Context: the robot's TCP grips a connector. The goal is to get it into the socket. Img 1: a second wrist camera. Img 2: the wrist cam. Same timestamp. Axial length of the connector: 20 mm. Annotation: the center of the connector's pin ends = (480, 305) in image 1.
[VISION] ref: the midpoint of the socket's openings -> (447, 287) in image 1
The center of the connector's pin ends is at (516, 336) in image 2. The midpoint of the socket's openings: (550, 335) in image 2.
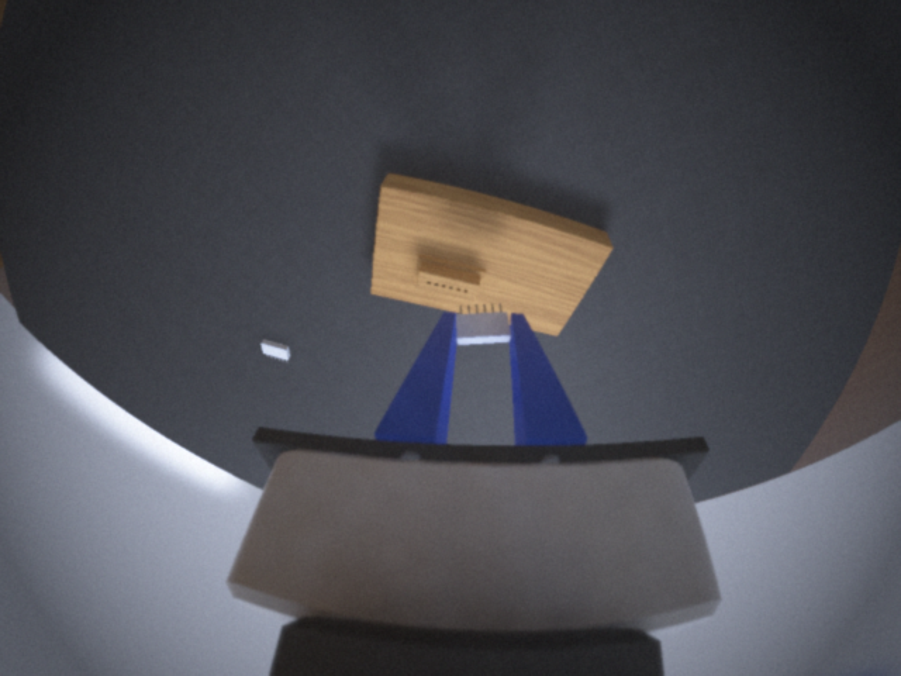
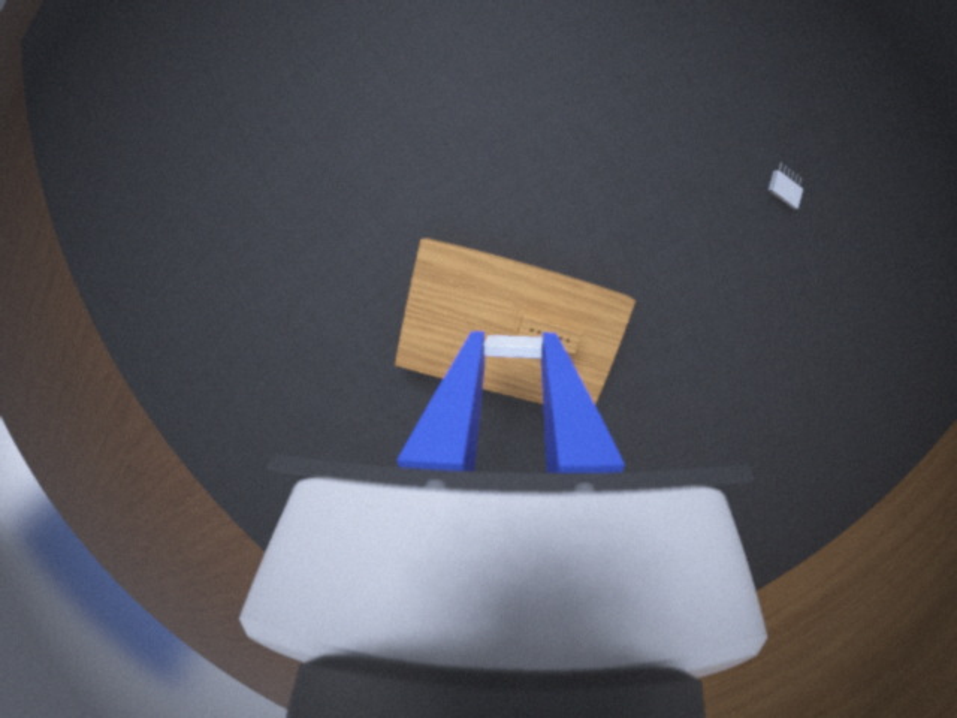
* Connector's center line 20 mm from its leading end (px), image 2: (512, 351)
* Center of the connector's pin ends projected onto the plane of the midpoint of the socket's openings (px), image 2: (515, 330)
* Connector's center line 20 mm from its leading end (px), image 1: (484, 339)

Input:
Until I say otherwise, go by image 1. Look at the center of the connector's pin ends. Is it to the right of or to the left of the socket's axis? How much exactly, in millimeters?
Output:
Right, 15.8 mm

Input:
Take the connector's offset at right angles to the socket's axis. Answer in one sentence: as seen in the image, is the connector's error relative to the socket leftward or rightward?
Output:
Its error is rightward.
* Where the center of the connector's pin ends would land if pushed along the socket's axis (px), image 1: (481, 291)

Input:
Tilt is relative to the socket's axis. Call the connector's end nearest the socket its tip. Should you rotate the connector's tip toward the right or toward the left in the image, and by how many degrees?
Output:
Toward the right, 7.0°

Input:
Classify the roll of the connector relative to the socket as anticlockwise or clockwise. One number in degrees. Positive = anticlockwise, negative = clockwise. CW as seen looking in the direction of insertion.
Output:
+15.8

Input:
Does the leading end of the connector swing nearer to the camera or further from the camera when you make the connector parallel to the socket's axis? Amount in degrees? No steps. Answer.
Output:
Further, 0.6°
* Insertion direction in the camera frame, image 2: [0.06, -0.36, 0.93]
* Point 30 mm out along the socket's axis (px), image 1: (439, 336)
